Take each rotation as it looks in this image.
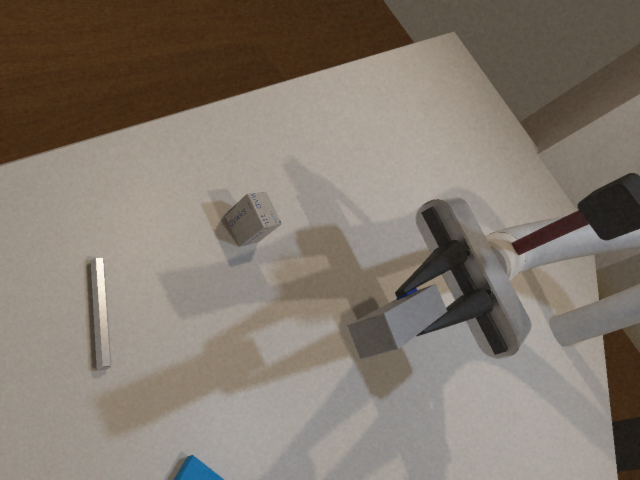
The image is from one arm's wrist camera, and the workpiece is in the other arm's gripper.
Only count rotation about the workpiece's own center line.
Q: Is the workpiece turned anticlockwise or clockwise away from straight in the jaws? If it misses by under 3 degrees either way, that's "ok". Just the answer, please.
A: clockwise
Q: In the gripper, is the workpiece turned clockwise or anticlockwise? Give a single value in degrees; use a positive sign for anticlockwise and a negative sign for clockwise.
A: -4.5
